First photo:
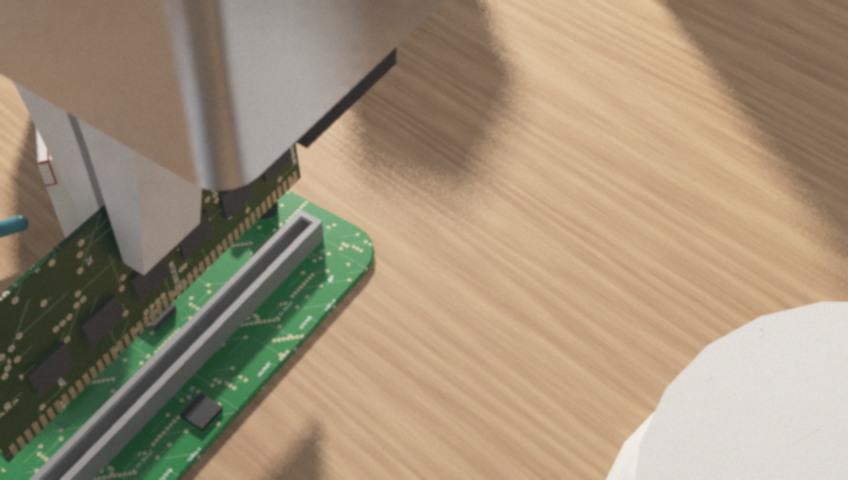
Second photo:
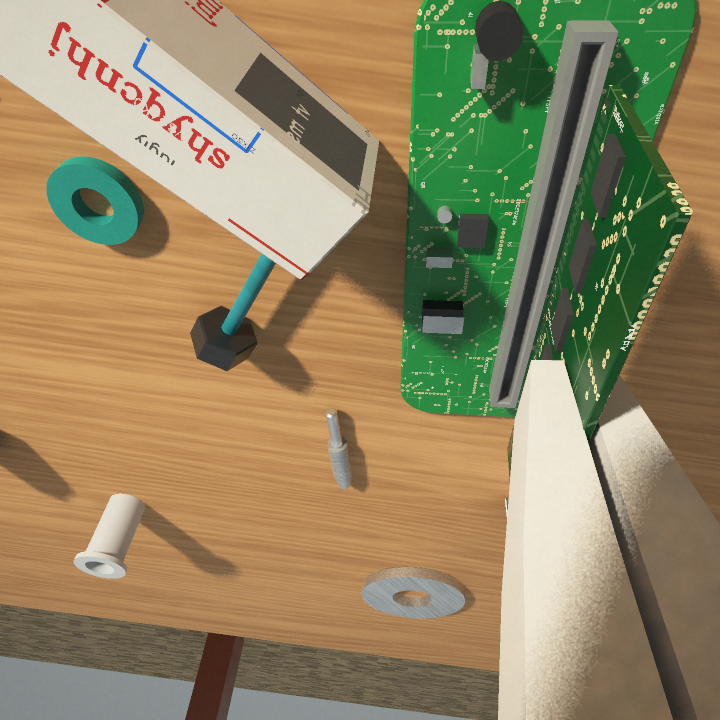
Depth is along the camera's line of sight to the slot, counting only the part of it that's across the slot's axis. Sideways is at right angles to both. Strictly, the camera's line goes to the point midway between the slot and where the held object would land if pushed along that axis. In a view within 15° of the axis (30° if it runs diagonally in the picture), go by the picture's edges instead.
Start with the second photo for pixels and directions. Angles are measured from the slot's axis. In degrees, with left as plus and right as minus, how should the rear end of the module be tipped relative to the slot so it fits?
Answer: -2°
